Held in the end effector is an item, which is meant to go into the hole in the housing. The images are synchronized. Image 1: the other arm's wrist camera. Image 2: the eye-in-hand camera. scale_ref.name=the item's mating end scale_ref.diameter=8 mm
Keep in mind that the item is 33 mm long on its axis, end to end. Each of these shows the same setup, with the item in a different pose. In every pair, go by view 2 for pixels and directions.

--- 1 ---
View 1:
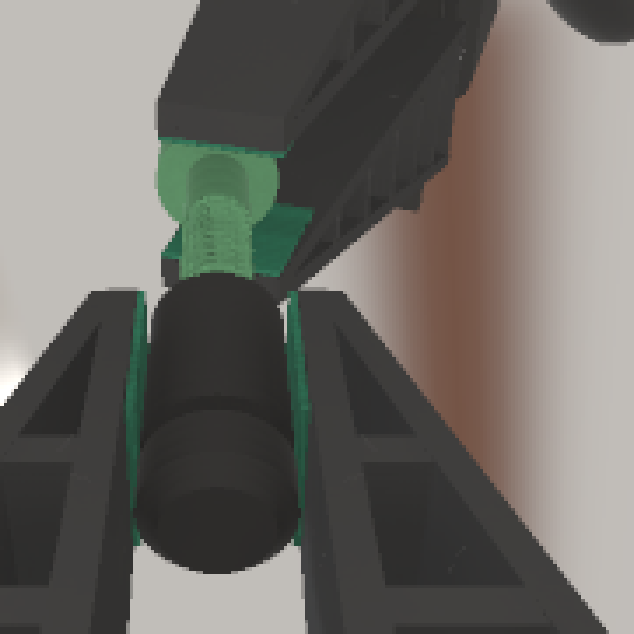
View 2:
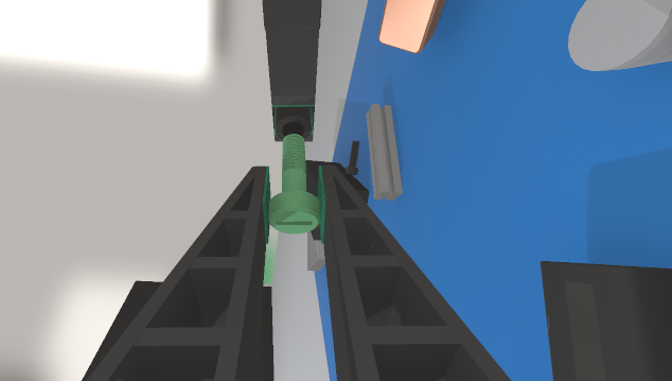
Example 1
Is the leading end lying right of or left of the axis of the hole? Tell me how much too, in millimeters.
0 mm

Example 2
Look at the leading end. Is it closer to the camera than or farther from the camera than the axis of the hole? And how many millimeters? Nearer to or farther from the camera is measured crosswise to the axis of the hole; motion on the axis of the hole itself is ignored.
0 mm

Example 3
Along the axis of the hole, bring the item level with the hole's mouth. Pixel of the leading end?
[293, 130]

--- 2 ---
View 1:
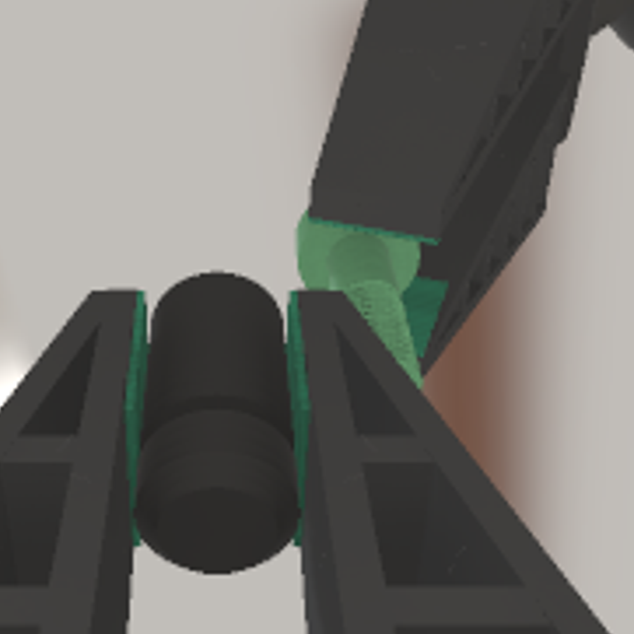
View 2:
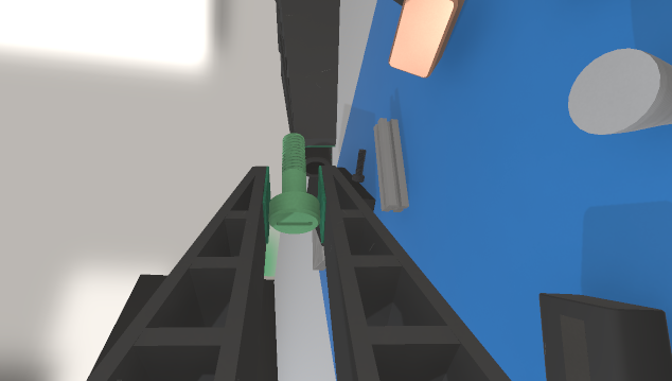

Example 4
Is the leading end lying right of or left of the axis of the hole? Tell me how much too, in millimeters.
left, 8 mm

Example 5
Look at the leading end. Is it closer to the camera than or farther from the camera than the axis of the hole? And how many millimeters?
closer, 18 mm

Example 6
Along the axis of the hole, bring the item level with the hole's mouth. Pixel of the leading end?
[293, 138]

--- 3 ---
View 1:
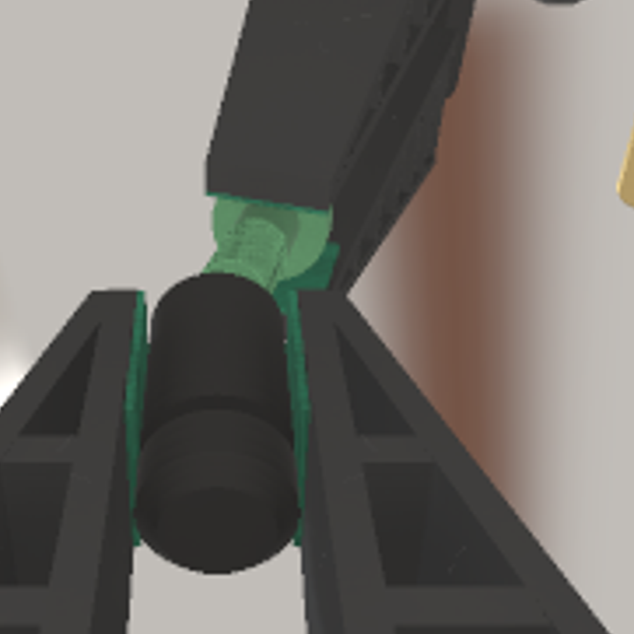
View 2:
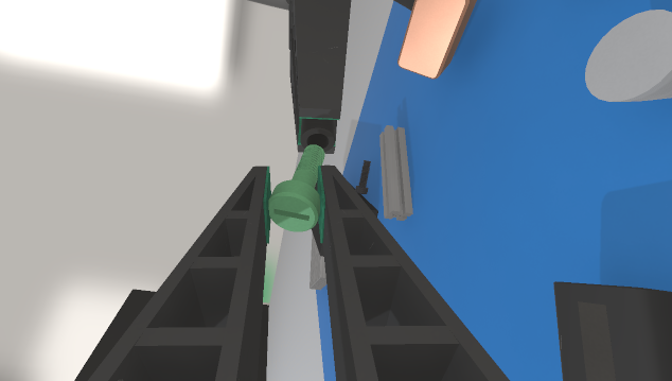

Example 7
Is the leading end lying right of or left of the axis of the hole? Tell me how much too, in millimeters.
left, 1 mm

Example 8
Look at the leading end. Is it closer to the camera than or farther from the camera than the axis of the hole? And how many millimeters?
closer, 2 mm

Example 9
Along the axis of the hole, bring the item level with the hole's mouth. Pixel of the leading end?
[314, 138]

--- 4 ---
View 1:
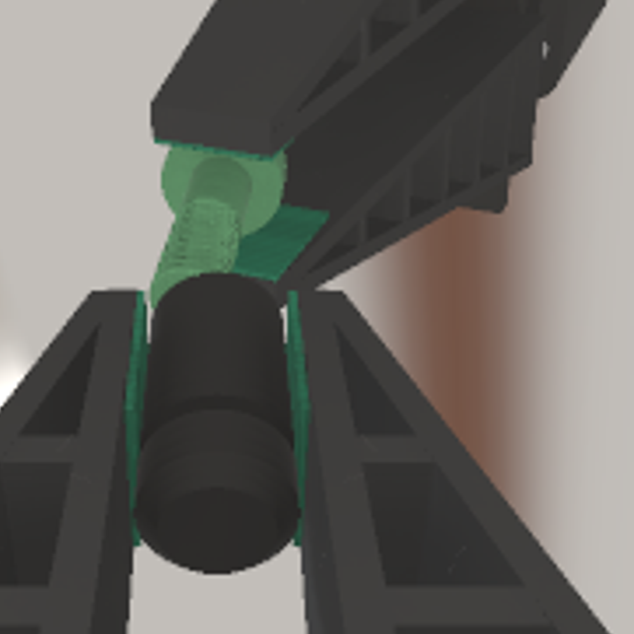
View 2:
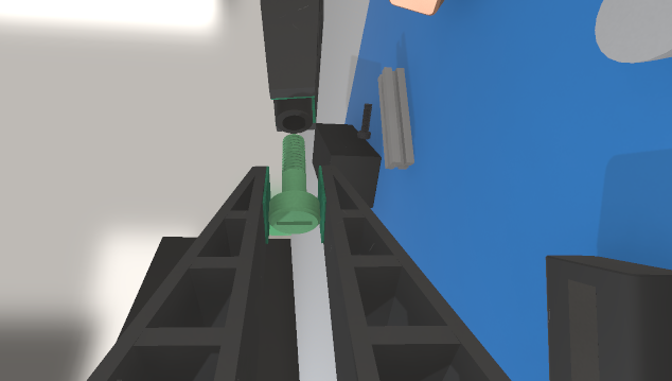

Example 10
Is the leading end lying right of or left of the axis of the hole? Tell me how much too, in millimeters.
0 mm

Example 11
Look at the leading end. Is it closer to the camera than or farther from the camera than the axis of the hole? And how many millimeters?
farther, 3 mm

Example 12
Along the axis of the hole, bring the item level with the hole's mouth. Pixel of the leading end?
[293, 129]
